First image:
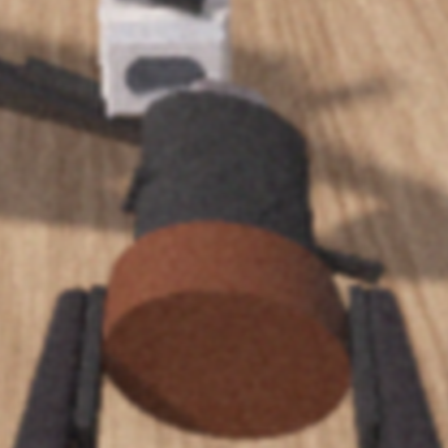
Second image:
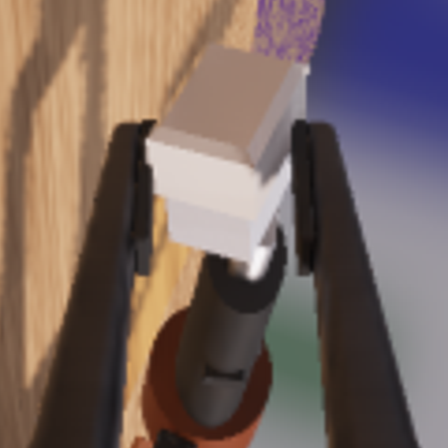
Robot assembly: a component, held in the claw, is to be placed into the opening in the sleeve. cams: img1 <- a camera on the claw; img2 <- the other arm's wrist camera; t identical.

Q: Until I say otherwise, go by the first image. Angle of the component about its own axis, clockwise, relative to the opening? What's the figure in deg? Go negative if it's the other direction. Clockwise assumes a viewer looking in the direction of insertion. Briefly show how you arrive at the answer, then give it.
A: Across its tip, its midline runs from (188,90) to (263,112)
Matched to the opening, that would run from (186,101) to (266,101)
So it's rolled about 19° clockwise
Answer: +19
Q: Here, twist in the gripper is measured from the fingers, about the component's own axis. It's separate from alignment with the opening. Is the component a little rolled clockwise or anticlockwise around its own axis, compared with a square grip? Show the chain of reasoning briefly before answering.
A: Across its tip, its midline runs from (188,90) to (263,112)
Square in the fingers, that would run from (186,101) to (266,101)
So it's rolled about 19° clockwise
Answer: clockwise
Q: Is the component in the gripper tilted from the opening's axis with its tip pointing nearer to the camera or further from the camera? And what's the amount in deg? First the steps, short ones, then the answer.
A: If it were straight, the component would be seen about 21° from end-on
It's seen about 32° from end-on
Its tail end leans 32 - 21 = 11° further from the camera, so its tip points nearer to the camera
Answer: nearer, 11°
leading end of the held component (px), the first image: (226,101)
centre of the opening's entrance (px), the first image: (165,77)
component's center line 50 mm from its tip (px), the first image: (227,313)
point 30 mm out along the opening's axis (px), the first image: (161,148)
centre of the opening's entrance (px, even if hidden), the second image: (232,208)
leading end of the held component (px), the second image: (257,218)
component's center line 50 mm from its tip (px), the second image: (208,375)
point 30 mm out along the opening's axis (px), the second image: (236,327)
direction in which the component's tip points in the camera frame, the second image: [0.17, -0.65, -0.74]
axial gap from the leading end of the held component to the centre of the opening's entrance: 12.3 mm
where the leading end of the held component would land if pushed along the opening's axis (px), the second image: (256,166)
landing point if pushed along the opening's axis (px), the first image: (224,75)
